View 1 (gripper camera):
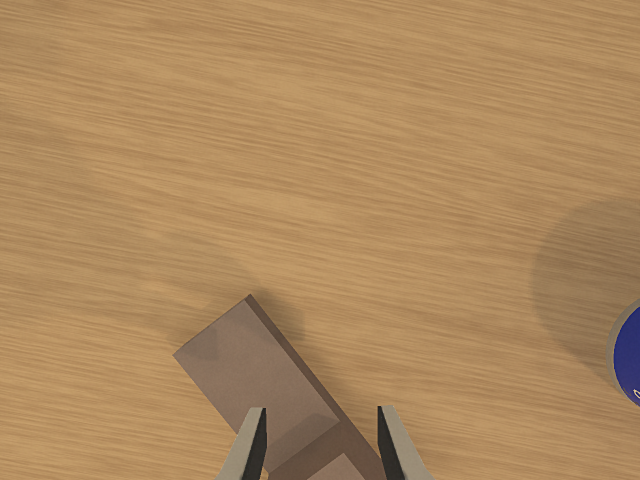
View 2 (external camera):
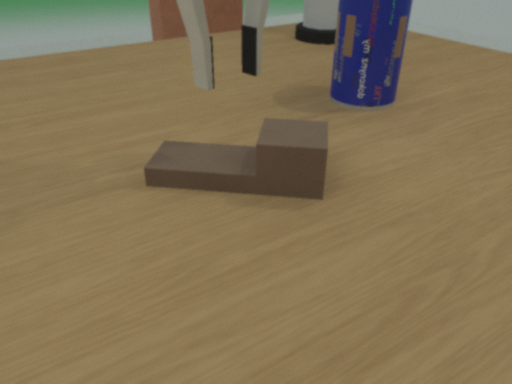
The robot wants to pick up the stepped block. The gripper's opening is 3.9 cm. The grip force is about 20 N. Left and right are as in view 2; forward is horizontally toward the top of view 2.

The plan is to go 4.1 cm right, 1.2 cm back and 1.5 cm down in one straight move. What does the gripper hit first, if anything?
Nothing
